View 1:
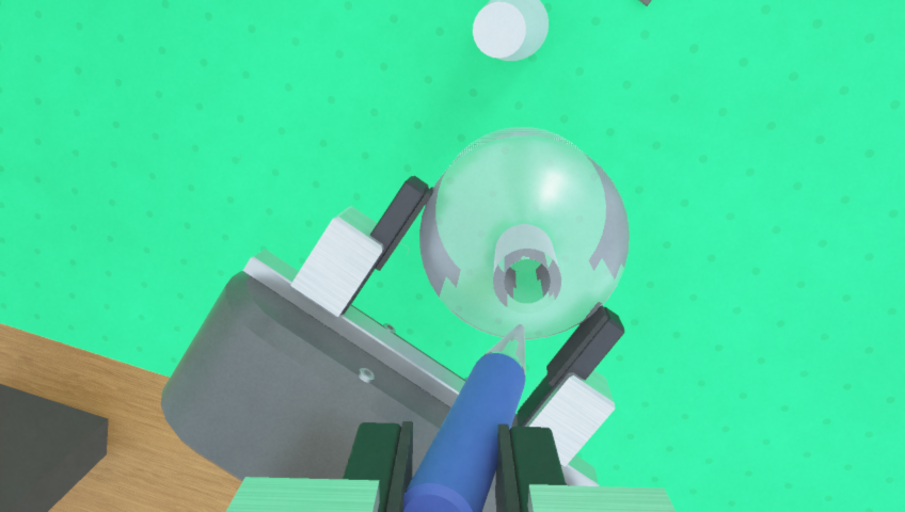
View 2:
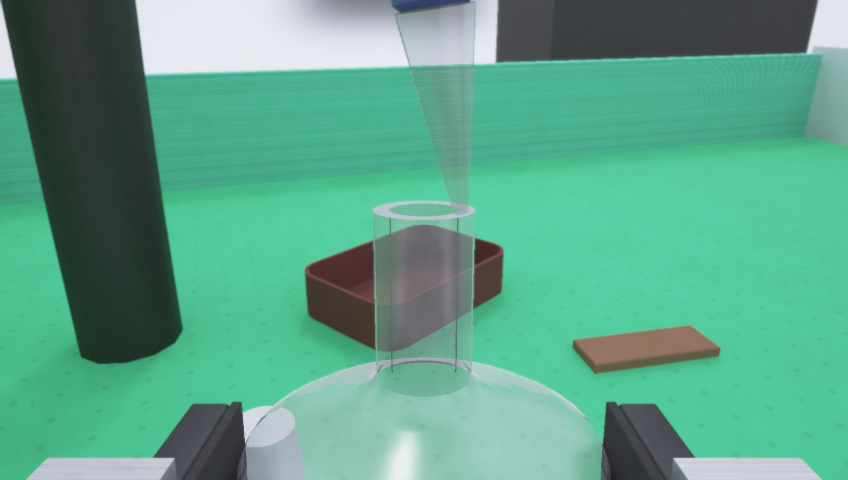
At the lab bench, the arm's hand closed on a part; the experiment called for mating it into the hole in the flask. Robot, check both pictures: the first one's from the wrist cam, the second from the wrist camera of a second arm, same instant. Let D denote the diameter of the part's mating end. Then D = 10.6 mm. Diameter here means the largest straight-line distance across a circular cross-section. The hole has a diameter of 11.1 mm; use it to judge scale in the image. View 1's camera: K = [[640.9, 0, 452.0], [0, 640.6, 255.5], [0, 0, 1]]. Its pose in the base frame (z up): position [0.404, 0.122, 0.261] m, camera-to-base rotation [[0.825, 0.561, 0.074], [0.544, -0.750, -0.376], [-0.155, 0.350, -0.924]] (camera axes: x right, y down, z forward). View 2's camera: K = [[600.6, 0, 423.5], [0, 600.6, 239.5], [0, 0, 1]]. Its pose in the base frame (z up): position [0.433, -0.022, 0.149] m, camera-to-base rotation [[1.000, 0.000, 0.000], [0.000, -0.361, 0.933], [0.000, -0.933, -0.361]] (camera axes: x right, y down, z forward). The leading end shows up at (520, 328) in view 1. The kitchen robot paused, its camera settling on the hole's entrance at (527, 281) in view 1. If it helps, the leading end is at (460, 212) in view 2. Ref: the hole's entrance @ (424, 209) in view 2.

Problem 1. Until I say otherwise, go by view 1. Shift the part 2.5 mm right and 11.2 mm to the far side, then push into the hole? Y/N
No. That move goes the wrong way. Swing the part's tail end 10° right, pivoting on its leading end. Move the part 2.5 mm right and 11.2 mm to the near side. Then slide it straight in.
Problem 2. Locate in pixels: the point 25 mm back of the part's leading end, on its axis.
(501, 371)
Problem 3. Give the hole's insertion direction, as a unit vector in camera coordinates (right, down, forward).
[0.08, -0.25, 0.97]
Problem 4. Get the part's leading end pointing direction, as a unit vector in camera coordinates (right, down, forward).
[0.25, -0.24, 0.94]
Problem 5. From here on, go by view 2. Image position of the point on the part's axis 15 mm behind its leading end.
(447, 106)
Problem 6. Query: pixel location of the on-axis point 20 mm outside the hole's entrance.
(424, 80)
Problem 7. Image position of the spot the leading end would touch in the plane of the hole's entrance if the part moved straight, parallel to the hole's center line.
(460, 222)
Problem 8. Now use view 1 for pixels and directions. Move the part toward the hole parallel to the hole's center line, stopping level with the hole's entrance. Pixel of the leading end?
(520, 326)
